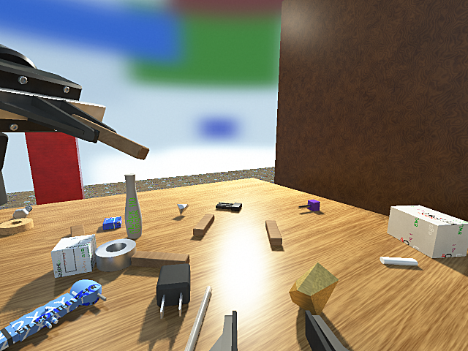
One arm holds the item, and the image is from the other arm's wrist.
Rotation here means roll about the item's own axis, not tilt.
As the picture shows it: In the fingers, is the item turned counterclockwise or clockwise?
Clockwise
